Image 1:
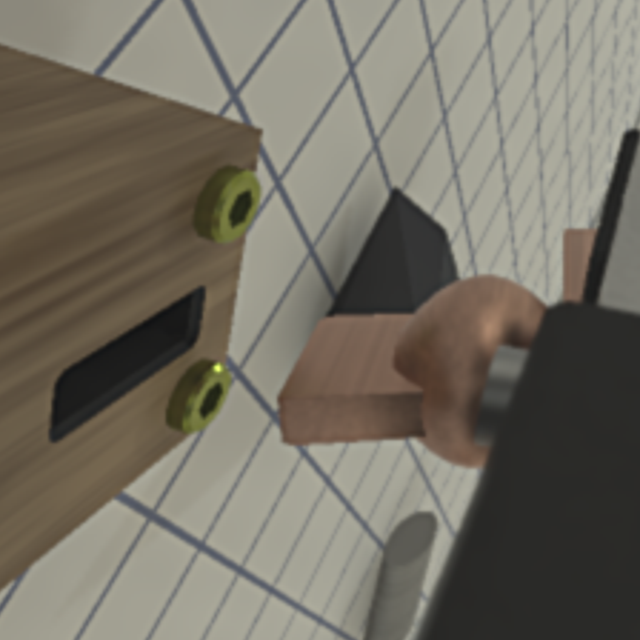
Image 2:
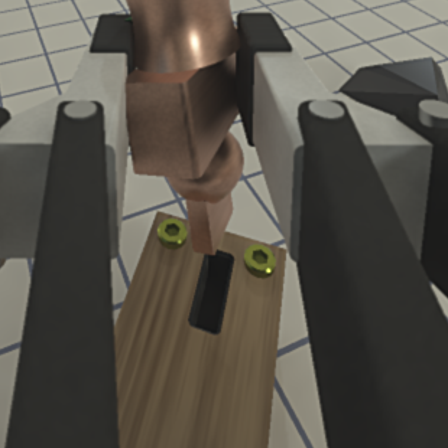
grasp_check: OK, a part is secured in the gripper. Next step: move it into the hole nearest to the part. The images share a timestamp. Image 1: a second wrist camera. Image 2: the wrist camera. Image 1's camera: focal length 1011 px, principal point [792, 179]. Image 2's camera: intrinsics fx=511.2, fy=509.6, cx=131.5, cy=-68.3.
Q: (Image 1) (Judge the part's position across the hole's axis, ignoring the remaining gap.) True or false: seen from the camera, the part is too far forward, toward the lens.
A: False
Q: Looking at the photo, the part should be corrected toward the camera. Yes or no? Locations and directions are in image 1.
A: Yes
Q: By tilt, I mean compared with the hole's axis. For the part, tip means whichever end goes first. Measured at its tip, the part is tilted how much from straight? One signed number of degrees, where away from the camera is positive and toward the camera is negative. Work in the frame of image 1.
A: -5°
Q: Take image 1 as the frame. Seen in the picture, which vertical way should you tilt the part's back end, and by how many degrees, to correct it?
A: Down, 21°
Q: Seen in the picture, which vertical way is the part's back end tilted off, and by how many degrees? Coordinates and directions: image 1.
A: Up, 21°
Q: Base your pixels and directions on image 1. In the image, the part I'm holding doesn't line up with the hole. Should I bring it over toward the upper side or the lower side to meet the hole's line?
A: lower
